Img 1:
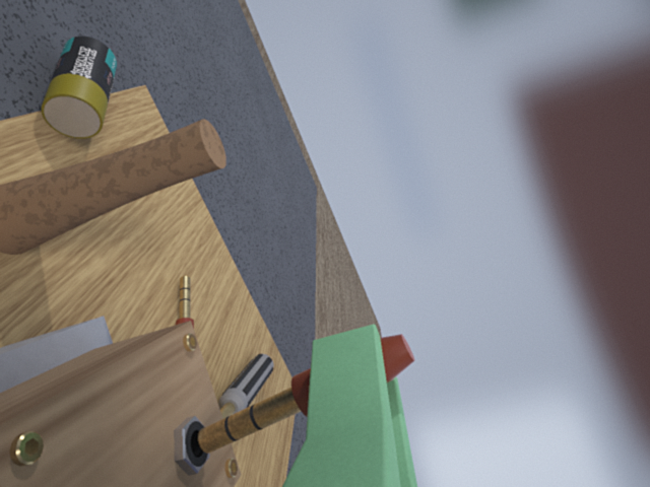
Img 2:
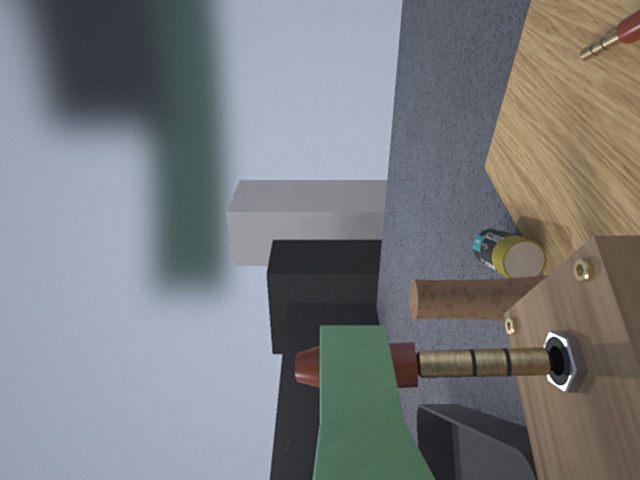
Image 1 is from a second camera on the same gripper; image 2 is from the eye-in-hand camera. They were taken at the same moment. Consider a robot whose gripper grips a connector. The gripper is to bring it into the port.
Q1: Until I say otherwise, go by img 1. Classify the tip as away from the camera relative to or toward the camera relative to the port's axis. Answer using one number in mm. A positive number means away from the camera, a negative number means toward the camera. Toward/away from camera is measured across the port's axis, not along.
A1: -0.1
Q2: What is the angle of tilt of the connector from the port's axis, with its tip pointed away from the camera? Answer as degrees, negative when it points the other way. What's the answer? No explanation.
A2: 3
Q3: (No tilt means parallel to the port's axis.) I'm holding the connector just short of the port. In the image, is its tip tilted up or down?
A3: Down
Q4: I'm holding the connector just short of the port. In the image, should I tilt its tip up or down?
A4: Up
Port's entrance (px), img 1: [197, 443]
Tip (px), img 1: [203, 442]
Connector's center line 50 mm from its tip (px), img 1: [373, 363]
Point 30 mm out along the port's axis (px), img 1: [304, 418]
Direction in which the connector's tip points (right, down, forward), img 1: [-0.87, 0.46, 0.17]
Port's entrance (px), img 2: [556, 360]
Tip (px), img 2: [549, 360]
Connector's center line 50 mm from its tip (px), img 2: [334, 366]
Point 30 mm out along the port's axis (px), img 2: [426, 360]
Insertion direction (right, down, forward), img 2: [1.00, 0.00, 0.00]
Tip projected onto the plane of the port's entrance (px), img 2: [556, 360]
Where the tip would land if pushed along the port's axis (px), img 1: [197, 443]
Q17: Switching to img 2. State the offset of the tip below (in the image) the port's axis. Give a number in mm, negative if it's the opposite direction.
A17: 0.0
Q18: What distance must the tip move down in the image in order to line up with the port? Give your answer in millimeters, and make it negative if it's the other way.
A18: 0.0
